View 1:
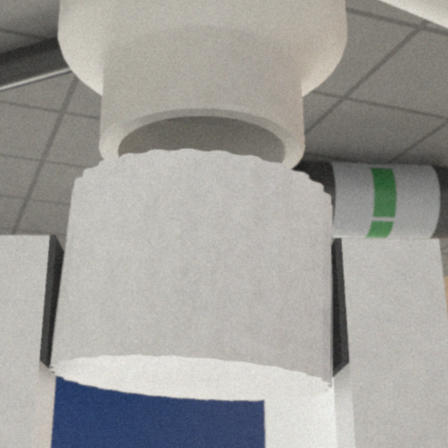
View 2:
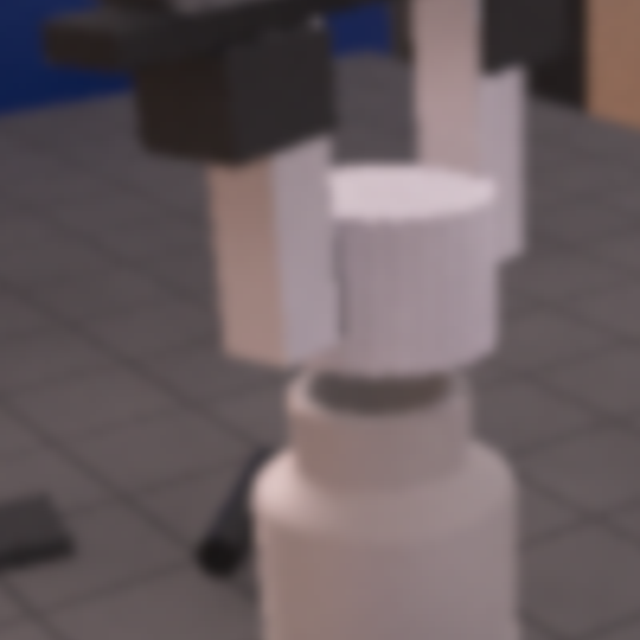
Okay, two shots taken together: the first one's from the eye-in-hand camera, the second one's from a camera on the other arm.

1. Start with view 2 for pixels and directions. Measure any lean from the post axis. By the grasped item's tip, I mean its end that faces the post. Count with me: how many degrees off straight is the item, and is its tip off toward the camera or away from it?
3 degrees, toward the camera.
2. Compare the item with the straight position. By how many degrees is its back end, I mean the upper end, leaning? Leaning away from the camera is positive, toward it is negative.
+3°
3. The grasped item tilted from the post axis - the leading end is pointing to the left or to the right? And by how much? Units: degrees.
2° left
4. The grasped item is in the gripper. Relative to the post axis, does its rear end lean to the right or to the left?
right
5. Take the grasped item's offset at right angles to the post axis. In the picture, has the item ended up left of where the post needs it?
No
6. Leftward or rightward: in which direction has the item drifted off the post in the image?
Rightward
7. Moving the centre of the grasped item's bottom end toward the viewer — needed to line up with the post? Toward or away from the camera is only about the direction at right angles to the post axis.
no
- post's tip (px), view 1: (201, 155)
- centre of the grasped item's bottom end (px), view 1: (202, 204)
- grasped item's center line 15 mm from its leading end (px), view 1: (195, 300)
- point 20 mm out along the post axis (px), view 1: (201, 276)
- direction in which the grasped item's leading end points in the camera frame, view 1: [0.06, -0.93, 0.36]
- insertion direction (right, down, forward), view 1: [0.01, -0.93, 0.37]
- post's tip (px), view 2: (378, 385)
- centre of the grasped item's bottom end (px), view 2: (385, 340)
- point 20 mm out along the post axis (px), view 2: (372, 279)
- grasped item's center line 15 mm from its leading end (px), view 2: (383, 257)
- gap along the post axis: 9.2 mm
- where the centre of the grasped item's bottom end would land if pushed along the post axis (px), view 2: (387, 388)
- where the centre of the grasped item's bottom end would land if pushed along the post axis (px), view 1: (202, 149)
